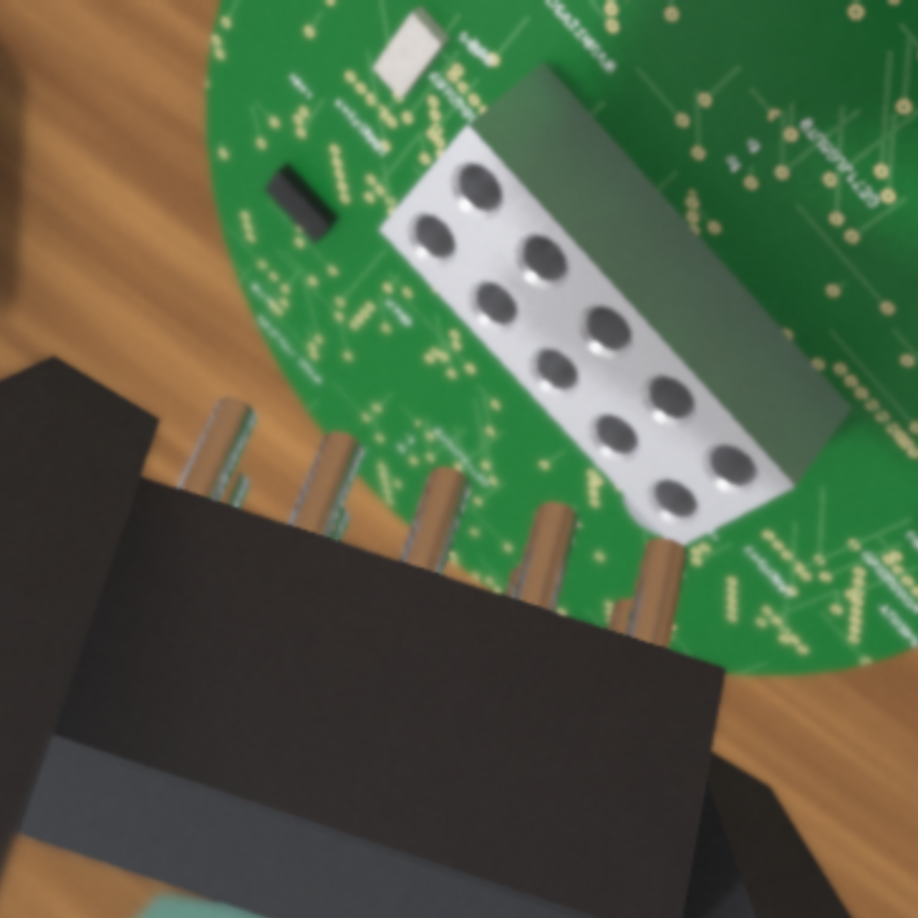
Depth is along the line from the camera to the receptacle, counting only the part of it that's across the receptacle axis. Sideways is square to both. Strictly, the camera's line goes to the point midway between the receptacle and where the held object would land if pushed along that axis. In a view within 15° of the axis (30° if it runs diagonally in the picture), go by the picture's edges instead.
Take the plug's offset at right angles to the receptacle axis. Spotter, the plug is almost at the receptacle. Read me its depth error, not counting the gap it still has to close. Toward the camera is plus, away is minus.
+6.3 mm
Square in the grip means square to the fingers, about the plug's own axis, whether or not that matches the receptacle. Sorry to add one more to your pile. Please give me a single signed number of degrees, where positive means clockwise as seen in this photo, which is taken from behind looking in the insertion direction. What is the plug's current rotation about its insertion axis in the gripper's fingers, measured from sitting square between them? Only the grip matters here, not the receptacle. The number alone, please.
-22
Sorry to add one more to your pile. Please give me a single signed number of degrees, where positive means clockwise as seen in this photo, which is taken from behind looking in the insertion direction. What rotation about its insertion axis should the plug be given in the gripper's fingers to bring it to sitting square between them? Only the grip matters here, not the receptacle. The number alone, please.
22
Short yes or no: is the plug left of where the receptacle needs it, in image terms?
No
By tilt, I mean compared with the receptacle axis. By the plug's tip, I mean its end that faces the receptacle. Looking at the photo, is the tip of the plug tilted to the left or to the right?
To the left.
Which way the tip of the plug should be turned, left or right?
It should be turned to the right.
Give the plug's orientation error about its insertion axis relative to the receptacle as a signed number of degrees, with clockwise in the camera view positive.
-22°
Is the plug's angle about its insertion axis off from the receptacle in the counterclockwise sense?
Yes.
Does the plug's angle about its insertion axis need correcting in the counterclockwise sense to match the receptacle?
No.
